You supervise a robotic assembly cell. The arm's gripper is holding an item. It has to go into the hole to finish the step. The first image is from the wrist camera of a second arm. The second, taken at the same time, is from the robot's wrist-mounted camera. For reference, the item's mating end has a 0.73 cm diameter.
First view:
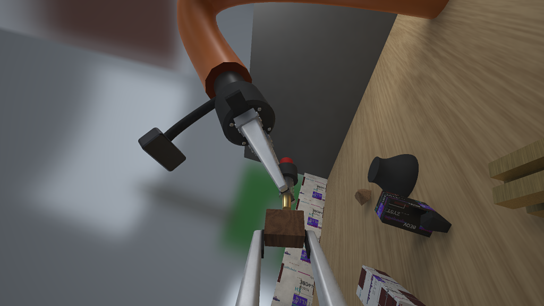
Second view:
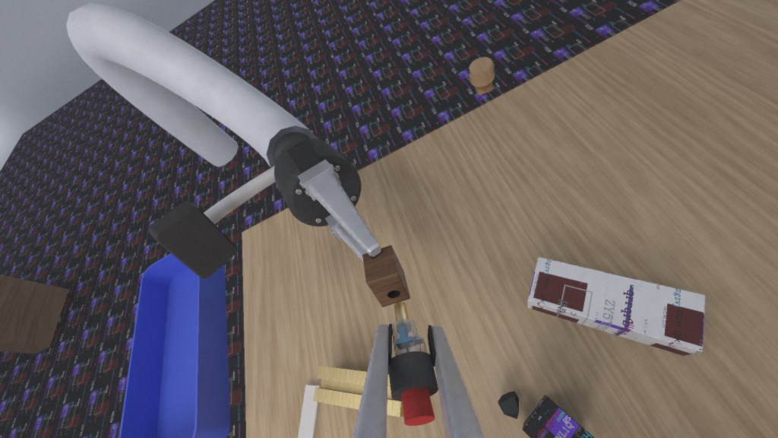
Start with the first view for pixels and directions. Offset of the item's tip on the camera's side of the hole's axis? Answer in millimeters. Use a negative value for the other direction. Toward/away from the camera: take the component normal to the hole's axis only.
-2.4
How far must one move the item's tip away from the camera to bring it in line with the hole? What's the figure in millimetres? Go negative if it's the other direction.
-2.4
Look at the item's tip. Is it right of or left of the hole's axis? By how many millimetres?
left, 1.8 mm
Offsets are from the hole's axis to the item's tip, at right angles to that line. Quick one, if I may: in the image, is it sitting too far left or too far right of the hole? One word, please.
left
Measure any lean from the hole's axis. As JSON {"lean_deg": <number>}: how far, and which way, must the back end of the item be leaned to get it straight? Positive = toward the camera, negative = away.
{"lean_deg": -2}
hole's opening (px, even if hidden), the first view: x=288, y=217
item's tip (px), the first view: x=286, y=208
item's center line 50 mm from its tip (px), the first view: x=286, y=164
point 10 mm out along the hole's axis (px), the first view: x=288, y=206
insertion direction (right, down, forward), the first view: [-0.07, 0.65, -0.76]
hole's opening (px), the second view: x=393, y=294
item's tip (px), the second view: x=400, y=305
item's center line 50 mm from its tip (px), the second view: x=417, y=410
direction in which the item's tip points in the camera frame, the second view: [-0.12, -0.67, 0.73]
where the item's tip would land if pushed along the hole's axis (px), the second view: x=397, y=291
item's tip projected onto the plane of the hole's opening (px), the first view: x=286, y=218
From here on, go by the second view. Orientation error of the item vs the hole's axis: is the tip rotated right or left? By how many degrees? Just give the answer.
right, 2 deg
